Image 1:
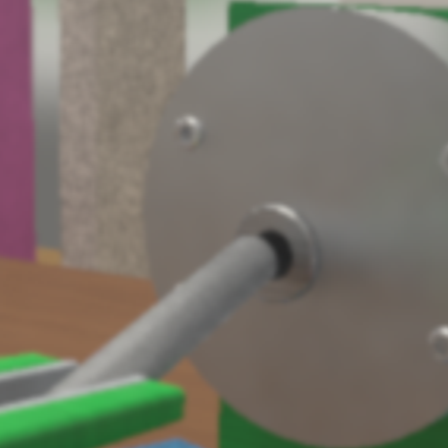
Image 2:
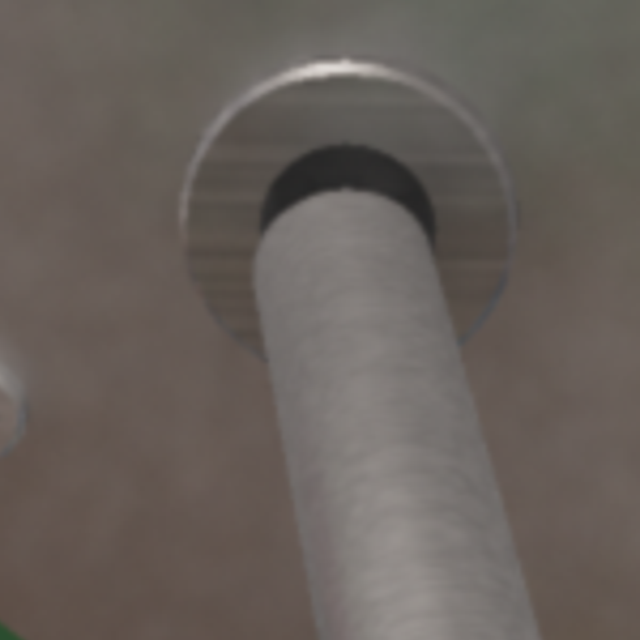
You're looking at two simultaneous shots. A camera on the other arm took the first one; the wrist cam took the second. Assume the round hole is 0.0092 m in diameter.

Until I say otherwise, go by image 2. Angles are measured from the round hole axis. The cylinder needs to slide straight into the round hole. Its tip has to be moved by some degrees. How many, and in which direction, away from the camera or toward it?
10 degrees, away from the camera.

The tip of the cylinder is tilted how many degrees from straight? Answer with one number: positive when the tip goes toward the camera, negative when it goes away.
+10°

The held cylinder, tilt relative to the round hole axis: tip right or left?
Left

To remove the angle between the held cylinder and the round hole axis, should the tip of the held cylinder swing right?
Yes
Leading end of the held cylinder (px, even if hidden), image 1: [255, 258]
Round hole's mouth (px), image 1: [271, 255]
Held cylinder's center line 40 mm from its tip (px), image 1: [143, 354]
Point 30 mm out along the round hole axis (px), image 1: [165, 278]
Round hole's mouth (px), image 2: [347, 229]
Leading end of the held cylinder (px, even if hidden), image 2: [340, 259]
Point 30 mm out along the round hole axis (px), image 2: [304, 446]
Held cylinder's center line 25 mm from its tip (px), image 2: [408, 552]
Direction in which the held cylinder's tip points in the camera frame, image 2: [-0.17, -0.53, 0.83]
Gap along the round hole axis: 5 mm
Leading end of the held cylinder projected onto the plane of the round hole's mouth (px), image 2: [346, 228]
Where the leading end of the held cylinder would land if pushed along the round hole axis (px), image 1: [271, 254]

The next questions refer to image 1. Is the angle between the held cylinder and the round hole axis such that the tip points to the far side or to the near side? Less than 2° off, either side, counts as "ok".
Far side
